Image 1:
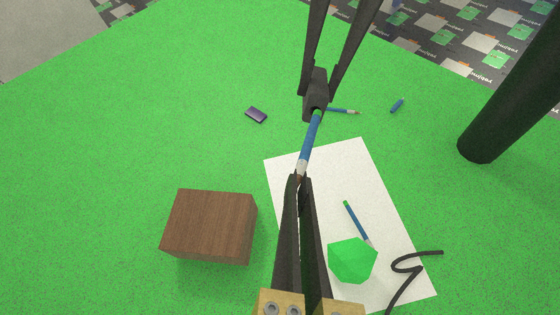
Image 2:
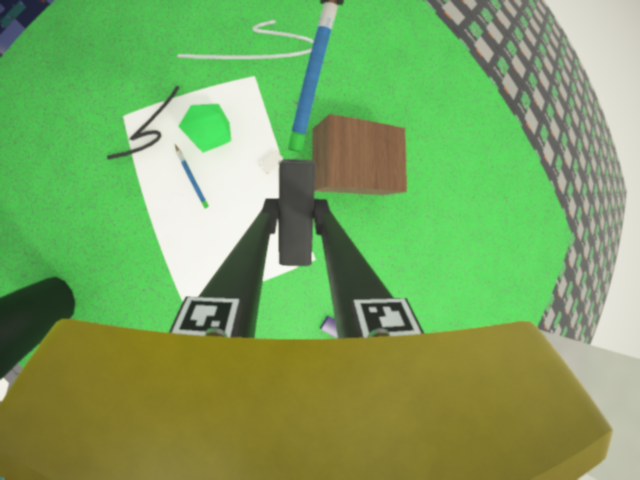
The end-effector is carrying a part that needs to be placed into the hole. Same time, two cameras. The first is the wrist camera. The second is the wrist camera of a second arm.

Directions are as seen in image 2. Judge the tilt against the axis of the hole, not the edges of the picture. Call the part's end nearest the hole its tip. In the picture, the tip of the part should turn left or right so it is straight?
right
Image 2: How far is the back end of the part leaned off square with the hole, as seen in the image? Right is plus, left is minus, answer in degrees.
10.7°
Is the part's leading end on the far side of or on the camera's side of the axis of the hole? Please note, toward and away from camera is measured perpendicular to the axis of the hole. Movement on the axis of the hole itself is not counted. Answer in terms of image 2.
camera's side
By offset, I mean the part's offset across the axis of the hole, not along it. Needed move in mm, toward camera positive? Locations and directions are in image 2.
-3.4 mm
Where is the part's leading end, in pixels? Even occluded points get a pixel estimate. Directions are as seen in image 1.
(317, 112)
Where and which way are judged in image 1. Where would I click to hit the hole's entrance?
(314, 111)
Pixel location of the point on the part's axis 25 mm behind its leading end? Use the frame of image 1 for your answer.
(313, 126)
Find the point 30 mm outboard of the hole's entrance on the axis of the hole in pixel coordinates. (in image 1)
(315, 130)
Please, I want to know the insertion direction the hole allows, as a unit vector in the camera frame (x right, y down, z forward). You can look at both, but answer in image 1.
[0.08, -0.70, 0.71]
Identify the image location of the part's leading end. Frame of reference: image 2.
(294, 150)
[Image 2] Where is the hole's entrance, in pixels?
(296, 160)
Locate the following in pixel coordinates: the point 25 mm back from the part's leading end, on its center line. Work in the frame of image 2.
(303, 109)
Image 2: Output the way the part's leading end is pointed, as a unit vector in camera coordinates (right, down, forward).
[-0.23, 0.92, 0.33]
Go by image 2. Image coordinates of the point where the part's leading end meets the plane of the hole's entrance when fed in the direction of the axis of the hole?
(293, 161)
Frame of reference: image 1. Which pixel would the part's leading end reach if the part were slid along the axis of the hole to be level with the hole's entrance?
(317, 108)
